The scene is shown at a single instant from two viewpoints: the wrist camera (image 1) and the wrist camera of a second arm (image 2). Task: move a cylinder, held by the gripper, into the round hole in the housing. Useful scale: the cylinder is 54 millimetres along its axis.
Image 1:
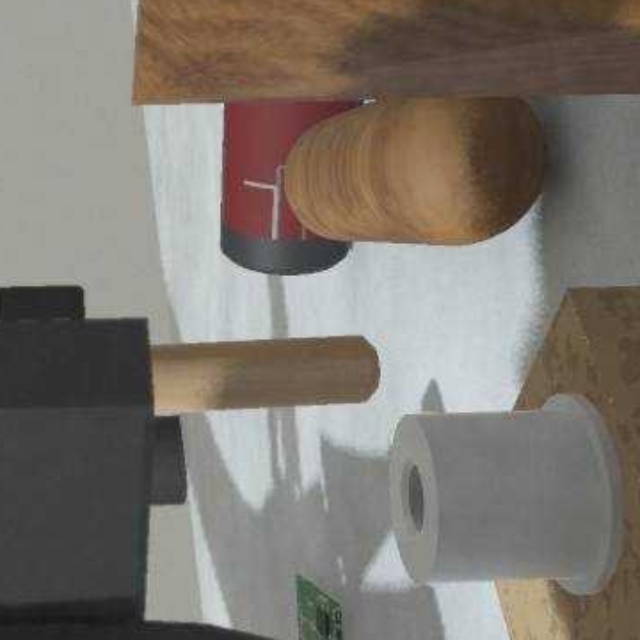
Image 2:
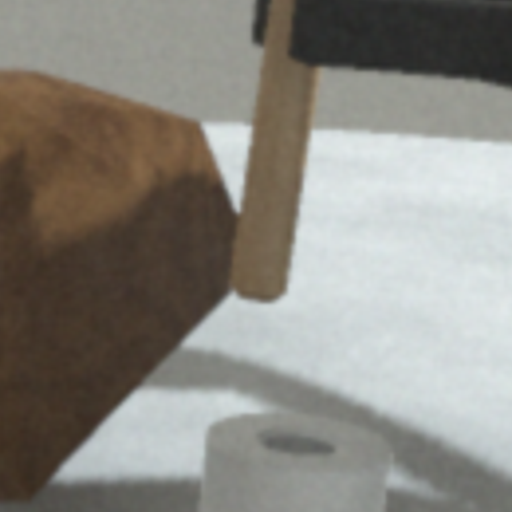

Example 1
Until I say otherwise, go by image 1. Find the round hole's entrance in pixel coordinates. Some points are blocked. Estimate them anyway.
(412, 498)

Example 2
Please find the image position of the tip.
(372, 368)

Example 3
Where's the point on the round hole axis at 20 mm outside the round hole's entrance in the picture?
(257, 503)

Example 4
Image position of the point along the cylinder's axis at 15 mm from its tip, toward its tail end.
(239, 375)

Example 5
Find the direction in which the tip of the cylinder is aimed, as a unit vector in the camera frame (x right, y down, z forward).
[1.00, -0.05, 0.07]

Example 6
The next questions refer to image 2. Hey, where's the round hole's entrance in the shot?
(299, 441)

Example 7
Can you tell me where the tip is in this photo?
(256, 298)

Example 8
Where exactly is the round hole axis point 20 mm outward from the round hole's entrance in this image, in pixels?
(318, 273)

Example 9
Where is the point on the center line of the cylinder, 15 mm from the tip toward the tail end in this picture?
(273, 184)

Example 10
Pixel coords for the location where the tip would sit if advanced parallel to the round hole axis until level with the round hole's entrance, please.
(249, 372)

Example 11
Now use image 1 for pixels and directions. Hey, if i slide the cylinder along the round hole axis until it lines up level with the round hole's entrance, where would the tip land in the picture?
(463, 365)

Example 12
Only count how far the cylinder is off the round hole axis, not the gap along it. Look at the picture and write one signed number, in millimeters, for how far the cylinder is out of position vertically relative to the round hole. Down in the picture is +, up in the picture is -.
-15.5 mm

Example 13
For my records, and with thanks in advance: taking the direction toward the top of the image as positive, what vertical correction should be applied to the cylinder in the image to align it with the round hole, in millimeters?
-15.5 mm

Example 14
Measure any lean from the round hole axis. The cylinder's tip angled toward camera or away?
away

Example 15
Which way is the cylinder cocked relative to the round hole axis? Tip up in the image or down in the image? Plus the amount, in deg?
1° up

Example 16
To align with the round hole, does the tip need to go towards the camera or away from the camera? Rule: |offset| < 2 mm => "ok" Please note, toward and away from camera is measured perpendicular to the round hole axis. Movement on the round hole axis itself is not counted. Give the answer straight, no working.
Away

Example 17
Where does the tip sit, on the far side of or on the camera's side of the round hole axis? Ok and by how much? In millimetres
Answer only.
23.2 mm to the camera's side
